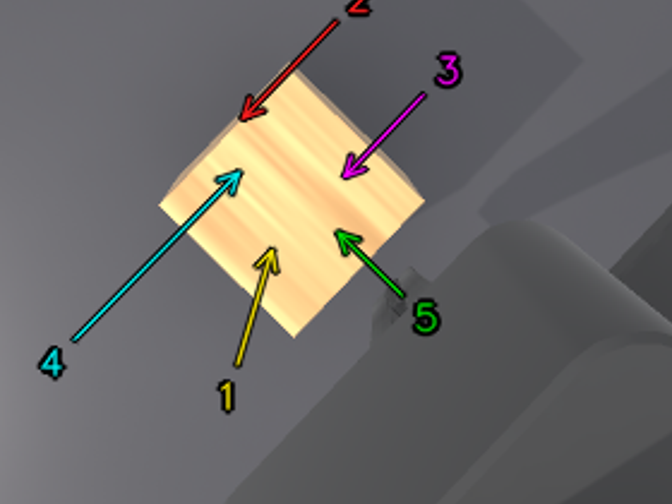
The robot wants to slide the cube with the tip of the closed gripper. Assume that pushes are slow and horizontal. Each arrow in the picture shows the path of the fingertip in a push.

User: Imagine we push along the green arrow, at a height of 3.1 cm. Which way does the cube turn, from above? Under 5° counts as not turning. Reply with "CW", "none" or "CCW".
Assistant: none
